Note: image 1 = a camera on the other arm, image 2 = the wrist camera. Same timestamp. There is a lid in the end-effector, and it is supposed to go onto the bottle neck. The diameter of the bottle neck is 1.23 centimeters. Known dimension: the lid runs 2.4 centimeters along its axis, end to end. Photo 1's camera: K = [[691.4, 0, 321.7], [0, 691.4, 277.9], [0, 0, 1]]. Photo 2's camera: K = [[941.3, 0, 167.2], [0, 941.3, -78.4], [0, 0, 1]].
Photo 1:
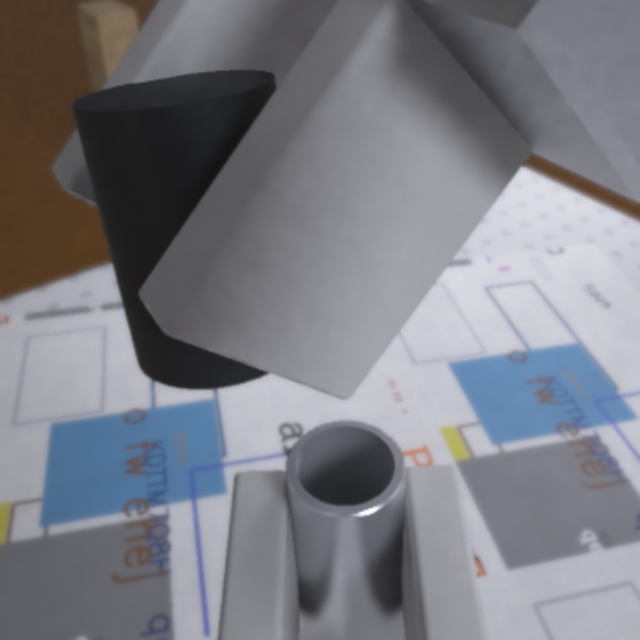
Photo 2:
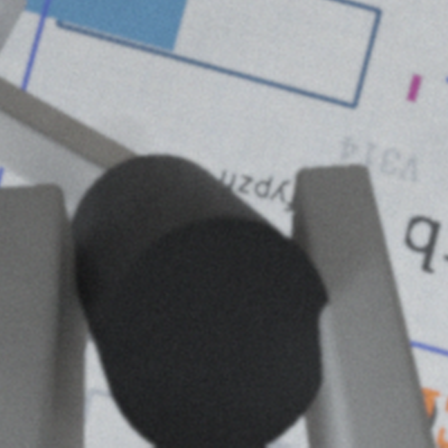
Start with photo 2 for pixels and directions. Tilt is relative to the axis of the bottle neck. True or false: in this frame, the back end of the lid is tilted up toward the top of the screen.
False
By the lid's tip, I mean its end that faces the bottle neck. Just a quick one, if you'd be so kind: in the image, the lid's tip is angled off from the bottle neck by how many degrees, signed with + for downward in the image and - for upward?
-2°
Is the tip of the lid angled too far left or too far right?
Too far left
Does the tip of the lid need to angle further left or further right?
Further right
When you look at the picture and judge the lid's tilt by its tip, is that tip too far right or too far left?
The tip is too far left.
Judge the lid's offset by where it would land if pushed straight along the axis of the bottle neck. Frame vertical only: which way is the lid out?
Toward the top
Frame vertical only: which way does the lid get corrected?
Toward the bottom
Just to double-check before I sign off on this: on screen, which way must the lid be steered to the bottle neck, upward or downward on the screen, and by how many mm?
Downward, 8 mm
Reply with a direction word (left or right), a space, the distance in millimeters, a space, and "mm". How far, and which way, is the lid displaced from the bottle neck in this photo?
right 9 mm
